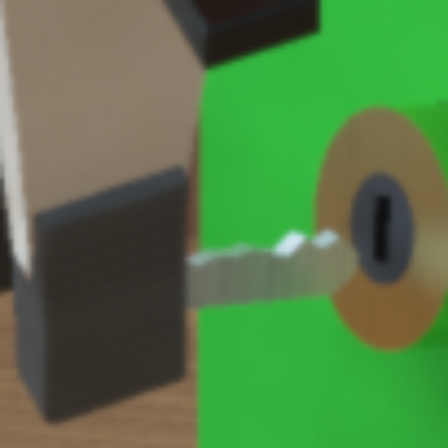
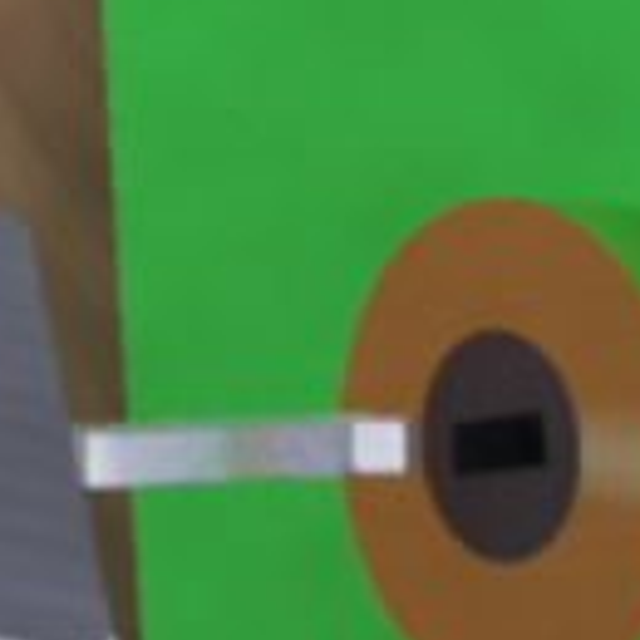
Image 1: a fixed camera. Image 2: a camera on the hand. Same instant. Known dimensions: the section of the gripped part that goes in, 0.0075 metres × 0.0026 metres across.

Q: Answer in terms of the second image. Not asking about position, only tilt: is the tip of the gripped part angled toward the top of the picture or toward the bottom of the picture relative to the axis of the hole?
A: Up

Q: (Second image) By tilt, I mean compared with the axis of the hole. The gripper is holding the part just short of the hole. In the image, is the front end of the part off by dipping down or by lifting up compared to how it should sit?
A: up

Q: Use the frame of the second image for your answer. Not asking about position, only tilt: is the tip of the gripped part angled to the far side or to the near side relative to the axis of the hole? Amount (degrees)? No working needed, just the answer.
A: 0 degrees

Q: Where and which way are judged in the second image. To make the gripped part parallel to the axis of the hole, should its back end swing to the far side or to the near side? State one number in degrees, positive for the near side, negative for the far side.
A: 0

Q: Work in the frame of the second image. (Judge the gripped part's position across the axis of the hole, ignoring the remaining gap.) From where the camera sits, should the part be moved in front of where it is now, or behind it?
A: in front

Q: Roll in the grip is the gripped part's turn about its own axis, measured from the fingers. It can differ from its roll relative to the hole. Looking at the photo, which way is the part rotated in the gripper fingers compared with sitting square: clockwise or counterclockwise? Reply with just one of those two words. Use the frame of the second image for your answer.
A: counterclockwise

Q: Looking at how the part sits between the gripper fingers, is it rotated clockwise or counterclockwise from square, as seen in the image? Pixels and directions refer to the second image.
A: Counterclockwise
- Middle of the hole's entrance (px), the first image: [382, 229]
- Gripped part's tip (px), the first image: [350, 260]
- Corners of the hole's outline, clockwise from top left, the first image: [375, 193], [390, 196], [389, 264], [374, 261]
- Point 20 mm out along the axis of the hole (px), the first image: [238, 238]
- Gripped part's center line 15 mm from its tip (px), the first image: [248, 269]
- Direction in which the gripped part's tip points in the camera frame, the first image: [0.75, -0.08, 0.66]
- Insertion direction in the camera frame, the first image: [0.79, -0.07, 0.61]
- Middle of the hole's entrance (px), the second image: [497, 444]
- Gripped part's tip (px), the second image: [402, 439]
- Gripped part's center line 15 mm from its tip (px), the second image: [196, 450]
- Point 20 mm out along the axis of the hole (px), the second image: [219, 434]
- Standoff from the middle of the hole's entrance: 4.1 mm
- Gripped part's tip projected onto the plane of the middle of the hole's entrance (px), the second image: [455, 440]
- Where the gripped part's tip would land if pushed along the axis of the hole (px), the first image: [379, 258]

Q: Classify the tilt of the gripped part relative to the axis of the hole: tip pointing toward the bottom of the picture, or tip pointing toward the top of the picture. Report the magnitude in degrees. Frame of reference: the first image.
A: 1 degree up

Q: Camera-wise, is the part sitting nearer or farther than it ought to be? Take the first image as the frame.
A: farther

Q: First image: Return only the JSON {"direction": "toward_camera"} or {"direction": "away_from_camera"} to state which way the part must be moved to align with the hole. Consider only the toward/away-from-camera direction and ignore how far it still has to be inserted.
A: {"direction": "toward_camera"}
